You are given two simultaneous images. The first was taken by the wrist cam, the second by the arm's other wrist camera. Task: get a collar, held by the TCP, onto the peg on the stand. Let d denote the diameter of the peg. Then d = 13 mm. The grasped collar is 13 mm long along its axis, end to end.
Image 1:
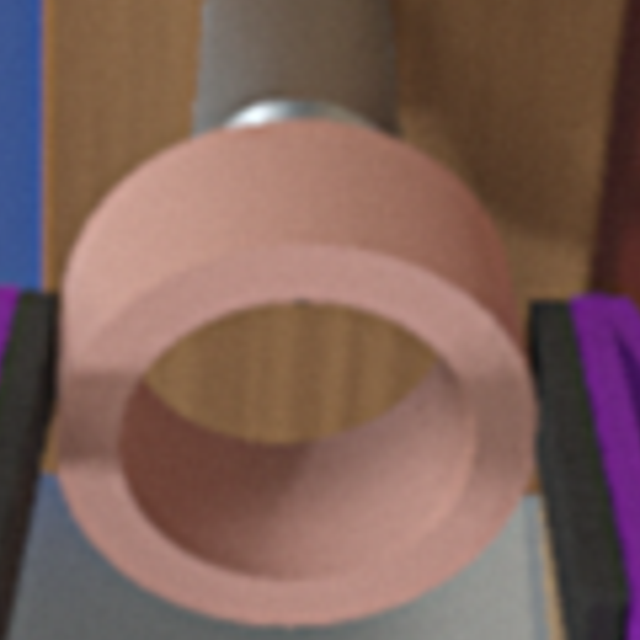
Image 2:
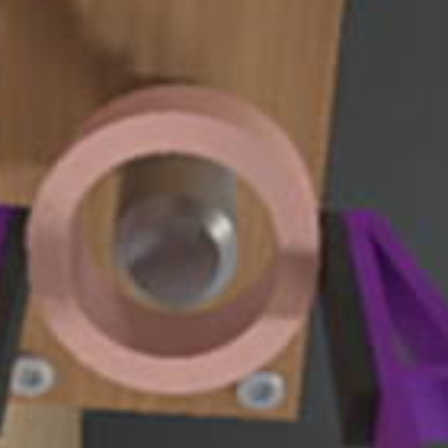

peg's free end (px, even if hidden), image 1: [297, 215]
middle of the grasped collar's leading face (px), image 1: [286, 311]
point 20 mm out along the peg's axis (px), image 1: [299, 382]
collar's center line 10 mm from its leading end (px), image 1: [294, 414]
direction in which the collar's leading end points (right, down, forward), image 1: [-0.01, -0.63, 0.78]
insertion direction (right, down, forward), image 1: [0.04, -0.52, 0.85]
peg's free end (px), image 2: [173, 259]
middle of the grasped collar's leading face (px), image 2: [179, 218]
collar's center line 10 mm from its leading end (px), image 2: [173, 248]
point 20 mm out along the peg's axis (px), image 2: [168, 354]
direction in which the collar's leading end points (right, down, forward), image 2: [0.10, -0.34, 0.94]
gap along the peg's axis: 1.9 mm
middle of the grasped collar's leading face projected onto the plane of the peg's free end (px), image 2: [179, 210]
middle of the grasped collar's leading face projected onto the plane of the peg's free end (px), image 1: [286, 296]
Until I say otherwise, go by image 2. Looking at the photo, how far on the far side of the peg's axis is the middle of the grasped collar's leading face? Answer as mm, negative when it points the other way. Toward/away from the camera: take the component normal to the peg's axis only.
-5.3
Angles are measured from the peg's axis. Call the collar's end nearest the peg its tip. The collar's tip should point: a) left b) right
a
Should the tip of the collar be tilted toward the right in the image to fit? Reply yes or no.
no
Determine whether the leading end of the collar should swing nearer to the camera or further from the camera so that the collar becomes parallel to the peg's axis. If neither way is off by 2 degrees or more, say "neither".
nearer
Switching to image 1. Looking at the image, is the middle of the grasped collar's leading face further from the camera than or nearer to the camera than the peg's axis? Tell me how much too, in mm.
further, 5.3 mm
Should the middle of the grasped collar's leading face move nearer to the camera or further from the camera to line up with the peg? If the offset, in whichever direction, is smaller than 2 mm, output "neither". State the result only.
nearer
